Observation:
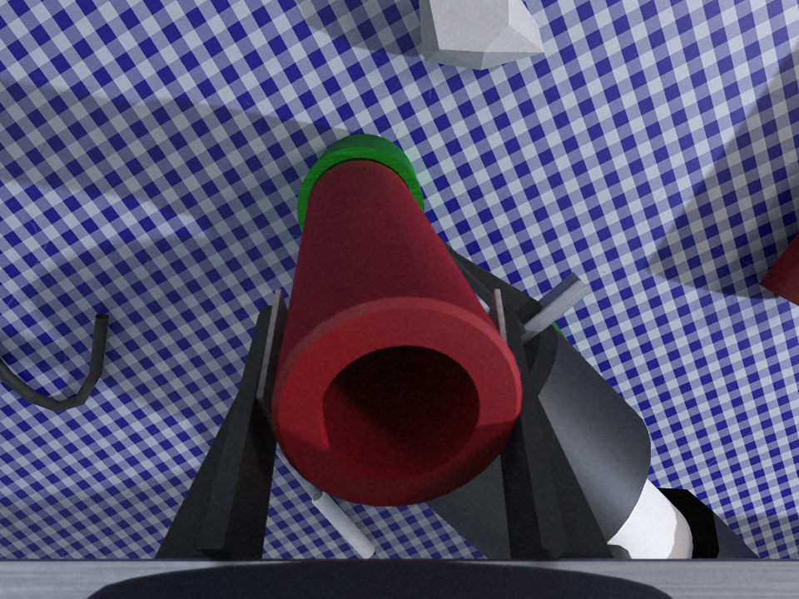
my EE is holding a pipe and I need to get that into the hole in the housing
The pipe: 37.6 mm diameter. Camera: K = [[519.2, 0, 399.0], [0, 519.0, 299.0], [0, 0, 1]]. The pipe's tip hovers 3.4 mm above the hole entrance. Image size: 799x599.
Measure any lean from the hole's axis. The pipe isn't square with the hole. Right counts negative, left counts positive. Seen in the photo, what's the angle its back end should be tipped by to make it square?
5°
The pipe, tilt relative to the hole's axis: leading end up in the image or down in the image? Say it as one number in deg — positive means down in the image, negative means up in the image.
-1
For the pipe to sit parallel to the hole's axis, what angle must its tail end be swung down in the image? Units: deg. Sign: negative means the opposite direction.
-1
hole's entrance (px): (361, 212)
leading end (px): (361, 214)
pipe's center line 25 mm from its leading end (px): (365, 235)
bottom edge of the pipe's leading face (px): (362, 265)
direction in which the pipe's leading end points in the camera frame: [-0.12, -0.40, 0.91]
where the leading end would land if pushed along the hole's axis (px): (361, 212)
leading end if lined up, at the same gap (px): (360, 214)
